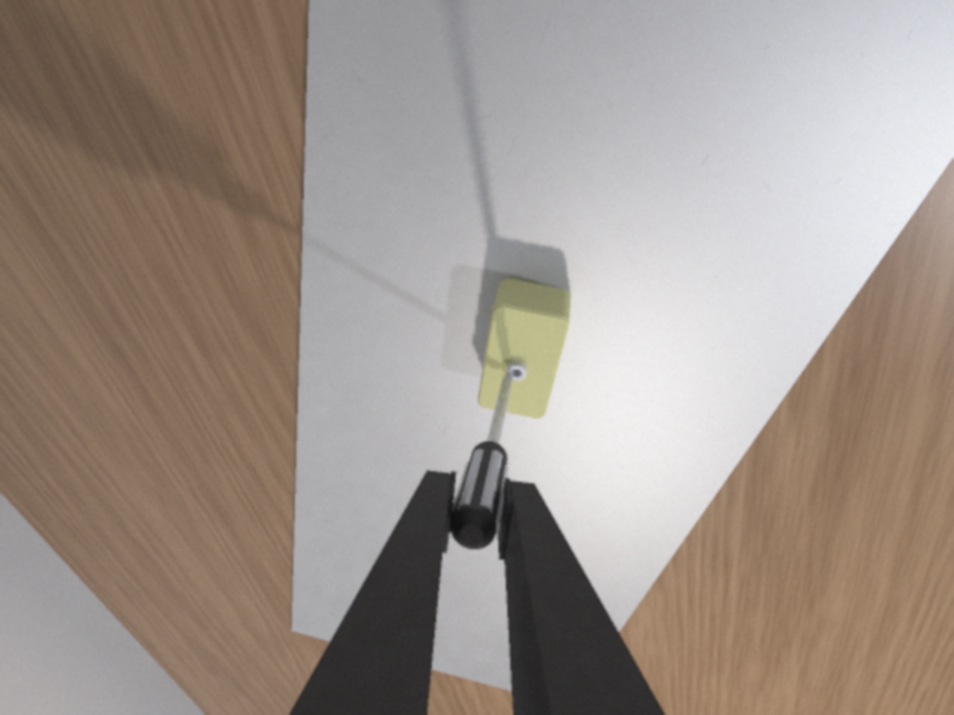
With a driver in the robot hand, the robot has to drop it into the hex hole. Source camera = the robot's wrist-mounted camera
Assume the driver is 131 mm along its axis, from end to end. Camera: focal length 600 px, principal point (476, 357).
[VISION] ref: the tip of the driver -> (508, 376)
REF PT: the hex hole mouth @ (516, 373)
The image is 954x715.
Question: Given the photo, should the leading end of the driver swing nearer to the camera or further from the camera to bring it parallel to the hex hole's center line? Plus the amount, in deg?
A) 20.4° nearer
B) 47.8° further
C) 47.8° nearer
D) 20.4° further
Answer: A

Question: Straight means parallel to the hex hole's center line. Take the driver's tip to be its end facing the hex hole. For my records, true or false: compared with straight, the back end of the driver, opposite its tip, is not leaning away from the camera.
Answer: True

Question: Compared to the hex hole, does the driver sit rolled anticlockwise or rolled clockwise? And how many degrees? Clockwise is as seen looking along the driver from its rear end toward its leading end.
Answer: Can't tell exactly from this view: probably between 30.0° clockwise and 15.0° anticlockwise. A closer look or another angle would help.

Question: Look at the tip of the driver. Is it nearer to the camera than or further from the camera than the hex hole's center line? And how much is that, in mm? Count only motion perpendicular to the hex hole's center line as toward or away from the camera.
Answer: 1.4 mm further

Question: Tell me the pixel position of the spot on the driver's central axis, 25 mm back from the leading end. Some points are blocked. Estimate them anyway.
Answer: (503, 394)

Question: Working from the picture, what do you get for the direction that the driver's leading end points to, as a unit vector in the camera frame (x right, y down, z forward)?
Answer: [0.12, -0.27, 0.96]

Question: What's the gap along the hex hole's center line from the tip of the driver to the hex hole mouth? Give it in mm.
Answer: 1.8 mm

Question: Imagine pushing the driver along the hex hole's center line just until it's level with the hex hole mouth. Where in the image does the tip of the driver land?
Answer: (508, 374)

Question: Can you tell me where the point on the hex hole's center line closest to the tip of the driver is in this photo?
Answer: (516, 375)

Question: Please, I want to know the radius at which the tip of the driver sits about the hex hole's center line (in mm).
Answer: 3.7

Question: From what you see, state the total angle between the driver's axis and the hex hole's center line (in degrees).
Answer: 20.4
